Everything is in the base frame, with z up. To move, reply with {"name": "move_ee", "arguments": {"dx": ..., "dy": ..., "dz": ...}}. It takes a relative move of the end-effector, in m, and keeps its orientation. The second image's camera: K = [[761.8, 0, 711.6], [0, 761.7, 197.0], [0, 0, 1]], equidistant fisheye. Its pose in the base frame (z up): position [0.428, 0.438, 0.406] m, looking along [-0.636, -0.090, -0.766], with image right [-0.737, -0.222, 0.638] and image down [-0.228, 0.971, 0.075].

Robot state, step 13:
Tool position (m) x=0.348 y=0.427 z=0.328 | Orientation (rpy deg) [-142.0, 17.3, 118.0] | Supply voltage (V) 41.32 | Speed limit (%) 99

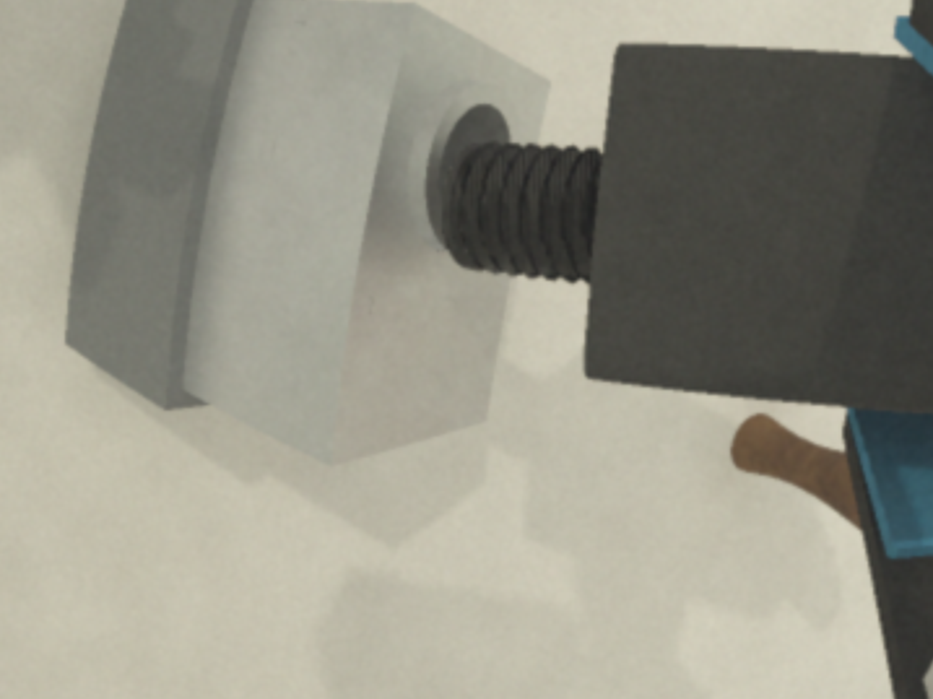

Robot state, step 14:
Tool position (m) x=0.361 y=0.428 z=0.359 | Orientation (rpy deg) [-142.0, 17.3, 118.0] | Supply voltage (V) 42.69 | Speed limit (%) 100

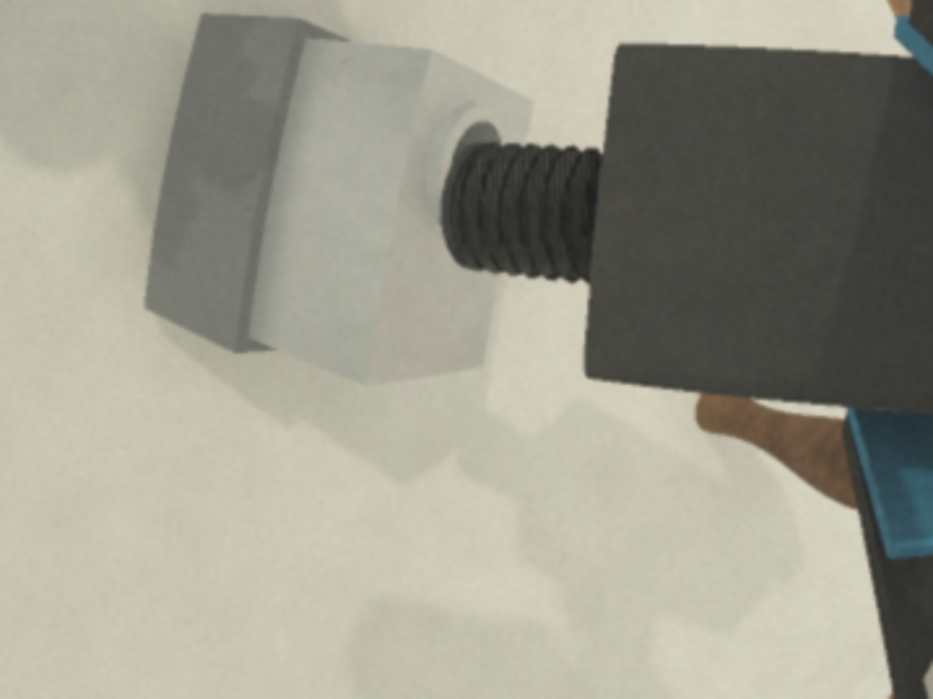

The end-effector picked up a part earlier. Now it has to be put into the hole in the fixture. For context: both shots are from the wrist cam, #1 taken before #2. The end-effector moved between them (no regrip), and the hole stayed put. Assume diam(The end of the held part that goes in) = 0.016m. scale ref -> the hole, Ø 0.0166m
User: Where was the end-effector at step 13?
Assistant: x=0.348 y=0.427 z=0.328
